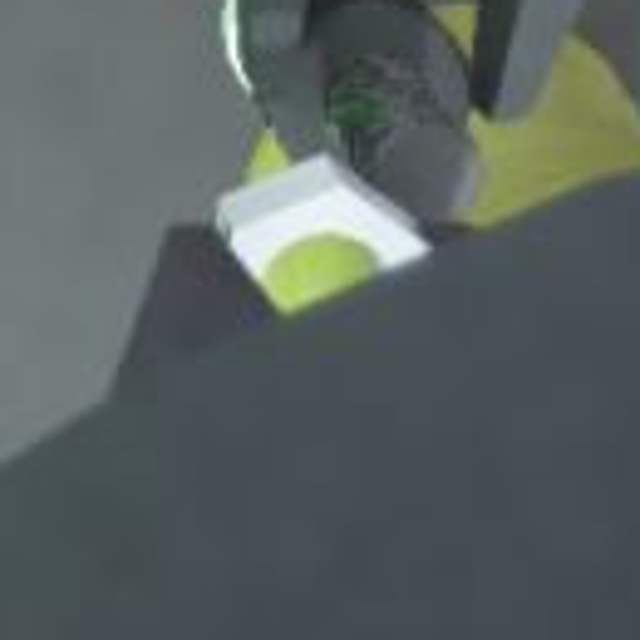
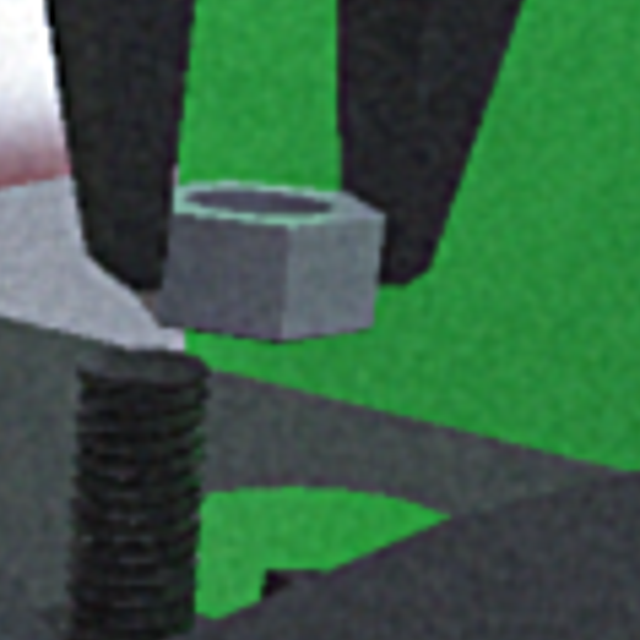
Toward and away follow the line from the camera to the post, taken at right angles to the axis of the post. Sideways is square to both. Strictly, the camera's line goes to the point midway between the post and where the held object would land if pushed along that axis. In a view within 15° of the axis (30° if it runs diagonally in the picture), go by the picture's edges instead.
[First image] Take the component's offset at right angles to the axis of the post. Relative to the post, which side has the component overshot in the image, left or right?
Left
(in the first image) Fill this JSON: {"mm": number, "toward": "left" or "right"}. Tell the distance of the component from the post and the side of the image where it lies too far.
{"mm": 9.7, "toward": "left"}
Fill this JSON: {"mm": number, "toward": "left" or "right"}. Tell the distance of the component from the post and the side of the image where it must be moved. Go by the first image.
{"mm": 9.7, "toward": "right"}
